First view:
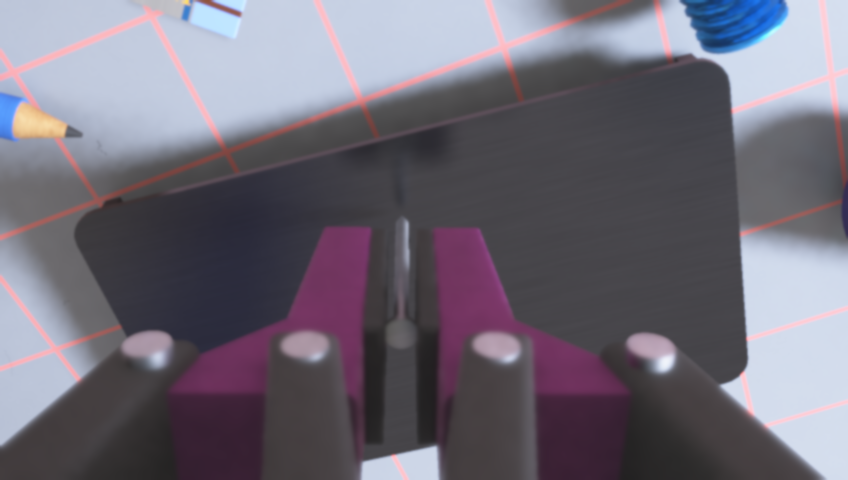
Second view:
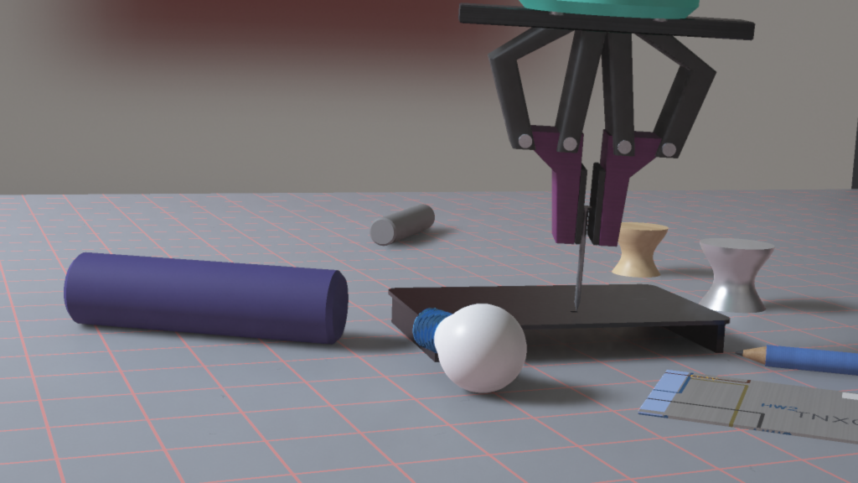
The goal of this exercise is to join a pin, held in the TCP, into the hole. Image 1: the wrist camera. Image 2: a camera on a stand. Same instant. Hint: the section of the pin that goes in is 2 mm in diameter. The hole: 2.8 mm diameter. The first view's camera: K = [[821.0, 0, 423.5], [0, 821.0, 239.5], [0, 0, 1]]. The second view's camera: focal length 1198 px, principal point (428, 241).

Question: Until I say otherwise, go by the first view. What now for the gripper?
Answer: Swing the pin's tail end 5° away from the camera, pivoting on its tip. Shift the pin 5.6 mm away from the camera. Then slide it straight in.
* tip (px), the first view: (402, 216)
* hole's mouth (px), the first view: (402, 240)
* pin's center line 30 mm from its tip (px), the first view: (401, 303)
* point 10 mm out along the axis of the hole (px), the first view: (403, 270)
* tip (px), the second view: (576, 310)
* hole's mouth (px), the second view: (574, 311)
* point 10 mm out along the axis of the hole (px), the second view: (575, 284)
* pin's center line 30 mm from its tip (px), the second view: (584, 228)
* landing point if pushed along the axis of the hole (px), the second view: (576, 314)
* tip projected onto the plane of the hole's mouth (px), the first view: (401, 212)
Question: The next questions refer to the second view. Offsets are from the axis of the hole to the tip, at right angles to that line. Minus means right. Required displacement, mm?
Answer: 0.9 mm
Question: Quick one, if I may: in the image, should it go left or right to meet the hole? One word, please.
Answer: left
